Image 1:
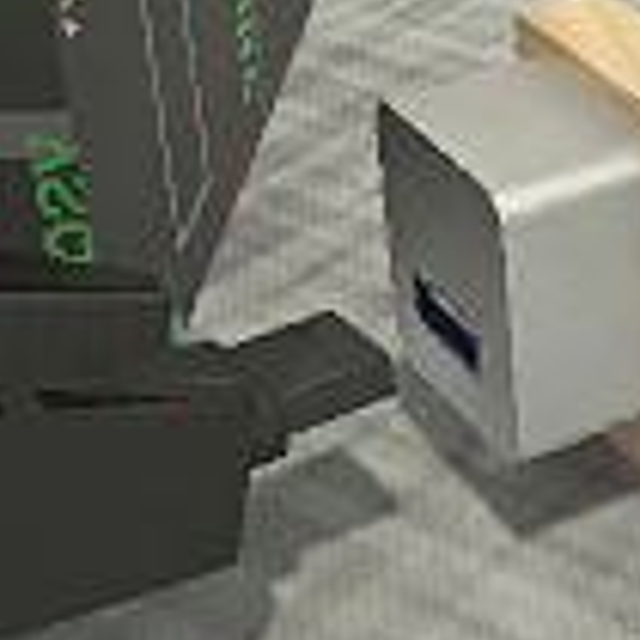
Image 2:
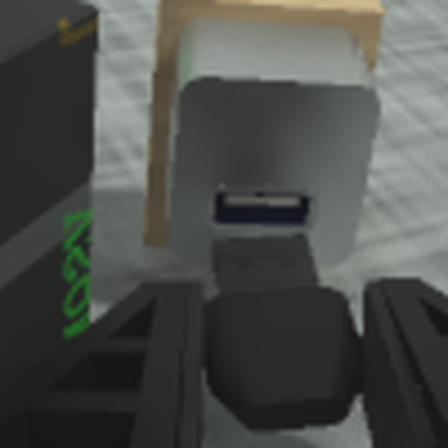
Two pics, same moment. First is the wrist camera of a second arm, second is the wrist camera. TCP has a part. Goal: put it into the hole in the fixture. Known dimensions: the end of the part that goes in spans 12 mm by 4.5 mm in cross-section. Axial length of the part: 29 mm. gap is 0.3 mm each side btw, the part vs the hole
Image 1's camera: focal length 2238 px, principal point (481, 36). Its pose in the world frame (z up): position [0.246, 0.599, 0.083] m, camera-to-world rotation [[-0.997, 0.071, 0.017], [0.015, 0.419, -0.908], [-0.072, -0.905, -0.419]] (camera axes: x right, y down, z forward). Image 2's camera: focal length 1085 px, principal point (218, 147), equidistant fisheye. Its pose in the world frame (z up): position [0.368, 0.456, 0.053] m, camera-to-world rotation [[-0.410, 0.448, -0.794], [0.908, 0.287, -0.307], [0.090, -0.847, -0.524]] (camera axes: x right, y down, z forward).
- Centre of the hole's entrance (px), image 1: (446, 323)
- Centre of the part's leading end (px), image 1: (363, 350)
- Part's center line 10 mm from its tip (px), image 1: (267, 387)
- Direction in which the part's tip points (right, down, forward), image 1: [0.85, -0.27, 0.45]
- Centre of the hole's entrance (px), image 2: (261, 209)
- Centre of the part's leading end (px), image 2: (259, 249)
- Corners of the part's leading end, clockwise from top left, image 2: (212, 238), (306, 232), (304, 259), (212, 266)
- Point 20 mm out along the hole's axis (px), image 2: (275, 306)
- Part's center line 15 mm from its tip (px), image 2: (277, 327)
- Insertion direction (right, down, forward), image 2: [-0.05, -0.53, 0.85]
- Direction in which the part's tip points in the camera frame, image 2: [-0.11, -0.53, 0.84]
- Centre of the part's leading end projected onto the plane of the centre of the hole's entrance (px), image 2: (254, 211)
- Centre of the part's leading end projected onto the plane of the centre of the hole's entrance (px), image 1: (442, 323)
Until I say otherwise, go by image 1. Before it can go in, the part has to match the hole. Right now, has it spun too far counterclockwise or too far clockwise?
counterclockwise
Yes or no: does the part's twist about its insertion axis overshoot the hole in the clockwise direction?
No
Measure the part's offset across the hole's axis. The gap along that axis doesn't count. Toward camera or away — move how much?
1.1 mm toward the camera.
